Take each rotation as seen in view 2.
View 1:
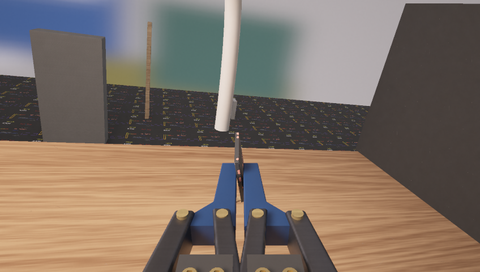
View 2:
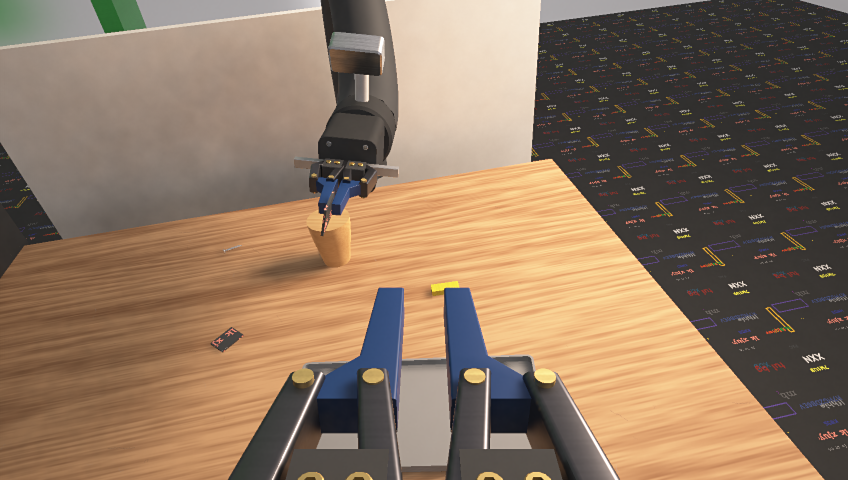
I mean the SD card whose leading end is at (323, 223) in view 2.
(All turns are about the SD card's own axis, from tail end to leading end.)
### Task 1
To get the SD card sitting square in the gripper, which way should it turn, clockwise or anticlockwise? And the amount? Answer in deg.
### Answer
8° anticlockwise
